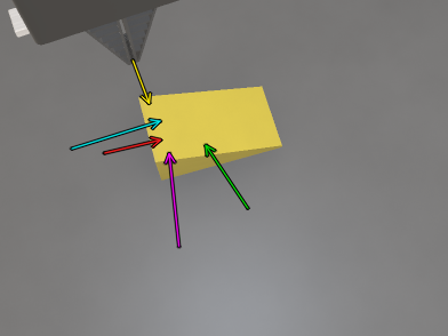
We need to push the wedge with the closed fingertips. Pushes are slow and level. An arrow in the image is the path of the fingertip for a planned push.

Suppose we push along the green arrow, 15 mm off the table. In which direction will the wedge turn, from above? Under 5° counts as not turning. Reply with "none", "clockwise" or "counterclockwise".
none
